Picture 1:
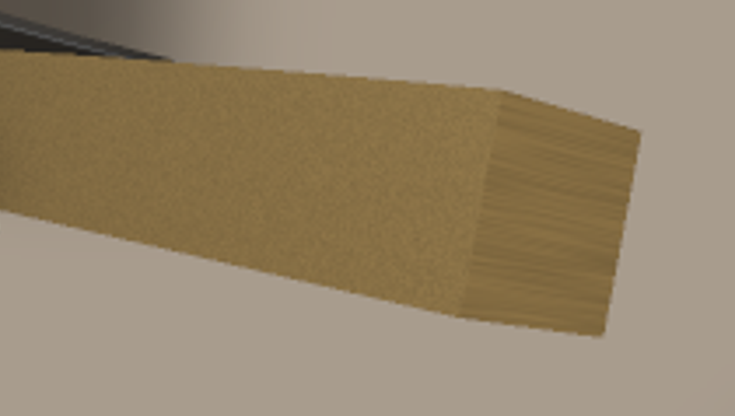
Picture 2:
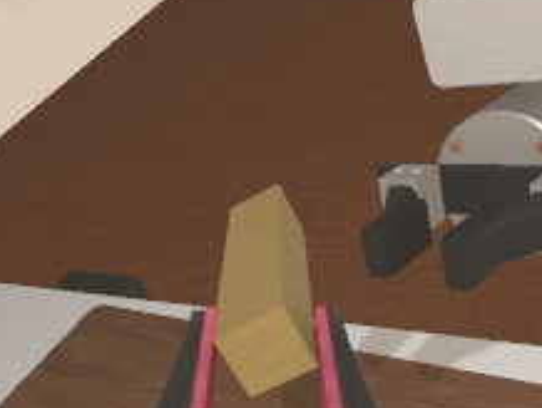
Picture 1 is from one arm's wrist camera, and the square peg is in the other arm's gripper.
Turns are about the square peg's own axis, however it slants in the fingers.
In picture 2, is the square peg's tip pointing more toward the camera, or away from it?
Away
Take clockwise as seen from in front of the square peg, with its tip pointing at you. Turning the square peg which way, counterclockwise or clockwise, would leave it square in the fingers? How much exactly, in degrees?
Counterclockwise, 28°
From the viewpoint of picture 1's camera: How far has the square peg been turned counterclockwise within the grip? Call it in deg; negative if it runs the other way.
-28
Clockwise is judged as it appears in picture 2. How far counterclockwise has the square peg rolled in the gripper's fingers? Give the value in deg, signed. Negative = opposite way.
+28
